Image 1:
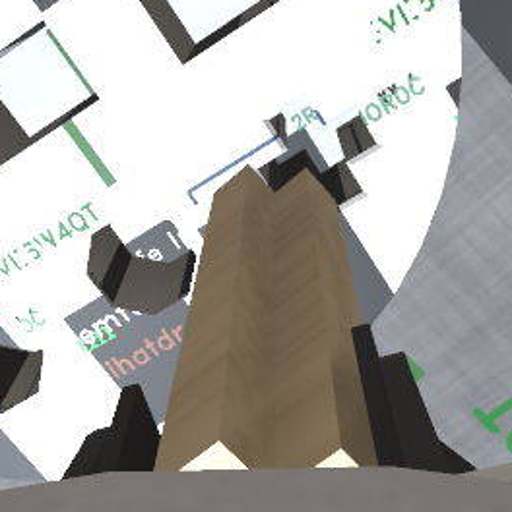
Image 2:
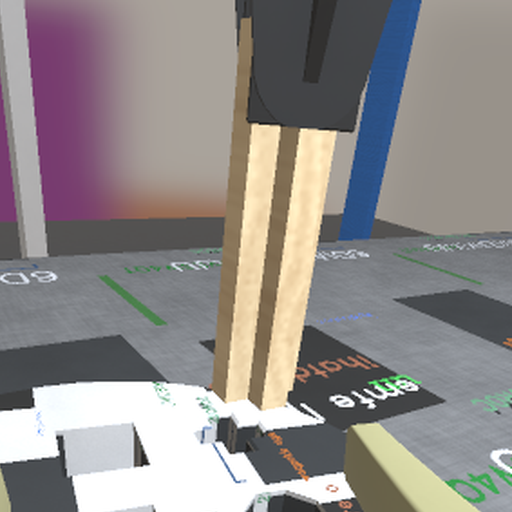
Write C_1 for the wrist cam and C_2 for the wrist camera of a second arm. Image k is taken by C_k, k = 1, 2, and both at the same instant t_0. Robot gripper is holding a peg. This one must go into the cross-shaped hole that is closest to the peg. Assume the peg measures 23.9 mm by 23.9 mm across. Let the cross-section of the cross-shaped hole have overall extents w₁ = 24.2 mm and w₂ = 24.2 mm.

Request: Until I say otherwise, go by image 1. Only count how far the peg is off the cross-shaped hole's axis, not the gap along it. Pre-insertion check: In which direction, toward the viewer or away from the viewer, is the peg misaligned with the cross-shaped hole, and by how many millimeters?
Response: Away from the viewer, 6.0 mm

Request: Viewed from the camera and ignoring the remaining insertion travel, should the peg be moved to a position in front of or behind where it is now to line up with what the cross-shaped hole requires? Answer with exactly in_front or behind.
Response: in_front

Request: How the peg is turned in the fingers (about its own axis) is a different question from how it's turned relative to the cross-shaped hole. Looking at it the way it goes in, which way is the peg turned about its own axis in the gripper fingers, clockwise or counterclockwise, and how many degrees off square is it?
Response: 25° counterclockwise

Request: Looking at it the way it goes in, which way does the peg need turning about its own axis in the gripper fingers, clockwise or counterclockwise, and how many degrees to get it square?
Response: 25° clockwise

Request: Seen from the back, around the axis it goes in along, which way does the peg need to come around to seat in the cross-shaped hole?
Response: Clockwise

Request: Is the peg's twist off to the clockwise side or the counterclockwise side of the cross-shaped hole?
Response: counterclockwise

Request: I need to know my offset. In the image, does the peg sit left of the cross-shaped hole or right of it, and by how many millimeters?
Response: Left of it, 10.1 mm
